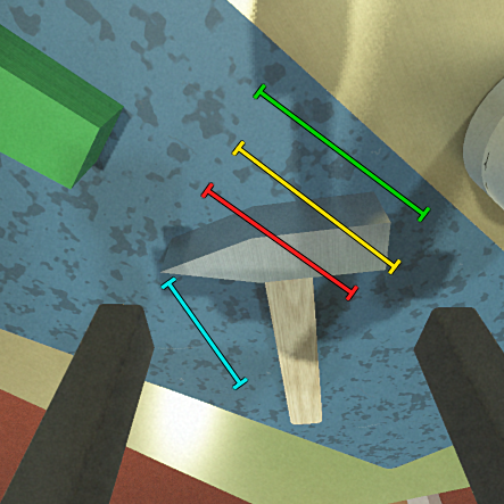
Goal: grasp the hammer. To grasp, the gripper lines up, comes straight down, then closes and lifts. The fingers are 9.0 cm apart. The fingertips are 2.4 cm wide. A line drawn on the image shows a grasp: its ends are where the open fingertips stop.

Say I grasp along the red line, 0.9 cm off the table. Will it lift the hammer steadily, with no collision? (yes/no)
yes
